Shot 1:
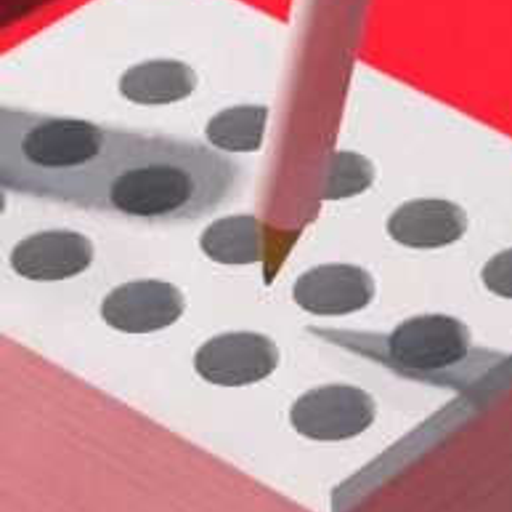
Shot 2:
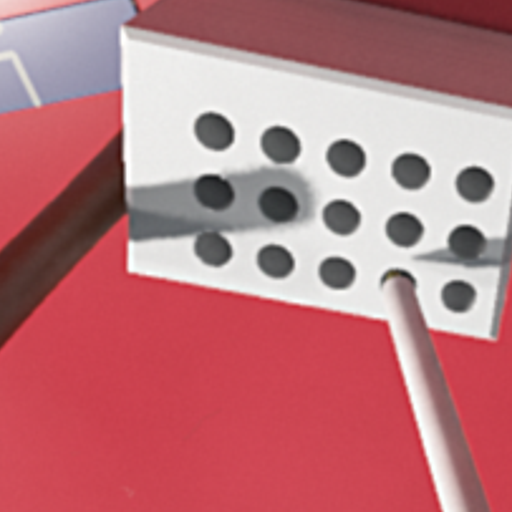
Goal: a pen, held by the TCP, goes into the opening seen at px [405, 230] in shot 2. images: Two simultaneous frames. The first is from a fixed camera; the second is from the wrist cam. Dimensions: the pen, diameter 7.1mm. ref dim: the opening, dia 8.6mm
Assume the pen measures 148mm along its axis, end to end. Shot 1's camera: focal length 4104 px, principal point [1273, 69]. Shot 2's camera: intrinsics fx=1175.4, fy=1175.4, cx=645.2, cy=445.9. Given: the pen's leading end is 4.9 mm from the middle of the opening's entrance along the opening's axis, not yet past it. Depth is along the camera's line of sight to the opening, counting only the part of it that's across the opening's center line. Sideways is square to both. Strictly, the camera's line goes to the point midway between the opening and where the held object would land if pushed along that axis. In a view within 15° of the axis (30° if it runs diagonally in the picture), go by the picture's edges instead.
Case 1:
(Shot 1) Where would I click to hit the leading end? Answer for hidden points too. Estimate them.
[267, 283]
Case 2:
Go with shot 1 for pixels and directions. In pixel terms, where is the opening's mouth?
[335, 288]
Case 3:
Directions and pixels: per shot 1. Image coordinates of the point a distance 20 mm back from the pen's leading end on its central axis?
[297, 150]
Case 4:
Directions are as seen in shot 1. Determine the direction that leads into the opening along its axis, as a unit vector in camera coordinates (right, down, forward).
[-0.03, 0.80, 0.60]
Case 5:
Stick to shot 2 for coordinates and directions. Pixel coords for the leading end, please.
[391, 269]
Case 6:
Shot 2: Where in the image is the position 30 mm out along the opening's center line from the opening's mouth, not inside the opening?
[380, 291]
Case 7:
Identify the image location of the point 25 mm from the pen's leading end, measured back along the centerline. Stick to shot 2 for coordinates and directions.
[406, 318]
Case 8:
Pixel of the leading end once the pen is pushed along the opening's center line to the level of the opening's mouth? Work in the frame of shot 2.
[395, 259]
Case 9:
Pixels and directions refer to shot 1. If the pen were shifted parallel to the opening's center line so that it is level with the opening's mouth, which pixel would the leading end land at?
[272, 319]
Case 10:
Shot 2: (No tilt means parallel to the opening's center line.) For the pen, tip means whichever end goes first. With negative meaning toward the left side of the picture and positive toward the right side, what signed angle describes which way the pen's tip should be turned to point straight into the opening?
+15°
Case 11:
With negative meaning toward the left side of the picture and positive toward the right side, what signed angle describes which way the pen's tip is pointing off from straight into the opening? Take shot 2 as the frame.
-15°
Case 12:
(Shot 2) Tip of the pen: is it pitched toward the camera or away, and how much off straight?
Away, 9°
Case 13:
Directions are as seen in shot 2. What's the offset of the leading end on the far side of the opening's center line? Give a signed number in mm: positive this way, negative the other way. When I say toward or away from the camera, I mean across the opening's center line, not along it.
7.7
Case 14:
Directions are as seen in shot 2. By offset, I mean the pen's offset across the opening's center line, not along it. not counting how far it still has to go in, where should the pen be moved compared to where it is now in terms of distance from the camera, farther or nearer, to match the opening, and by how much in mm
nearer, 7.7 mm
